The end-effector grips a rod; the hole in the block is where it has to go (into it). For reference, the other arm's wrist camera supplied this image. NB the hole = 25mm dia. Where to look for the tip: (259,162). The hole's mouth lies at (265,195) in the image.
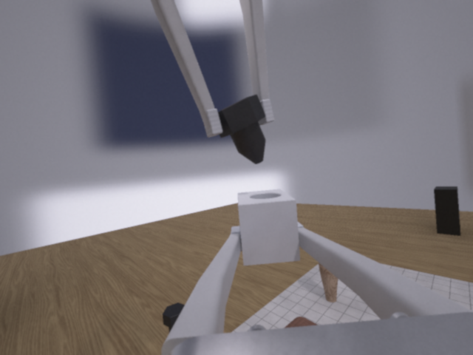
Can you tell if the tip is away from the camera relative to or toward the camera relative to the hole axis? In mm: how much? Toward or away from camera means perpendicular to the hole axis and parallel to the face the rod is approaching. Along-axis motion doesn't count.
Hard to tell from this view: probably between 14 mm toward and 4 mm away. A closer look or another angle would help.
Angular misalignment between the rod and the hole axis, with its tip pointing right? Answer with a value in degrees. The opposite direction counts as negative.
19
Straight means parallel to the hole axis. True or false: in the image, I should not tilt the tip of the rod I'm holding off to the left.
False
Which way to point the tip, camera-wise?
Toward the camera.
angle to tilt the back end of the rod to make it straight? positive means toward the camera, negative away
-12°
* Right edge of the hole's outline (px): (281,194)
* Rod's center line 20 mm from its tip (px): (248,138)
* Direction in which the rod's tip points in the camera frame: [0.43, 0.87, 0.24]
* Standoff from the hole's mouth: 27 mm
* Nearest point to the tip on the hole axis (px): (262,161)
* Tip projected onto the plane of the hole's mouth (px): (262,196)
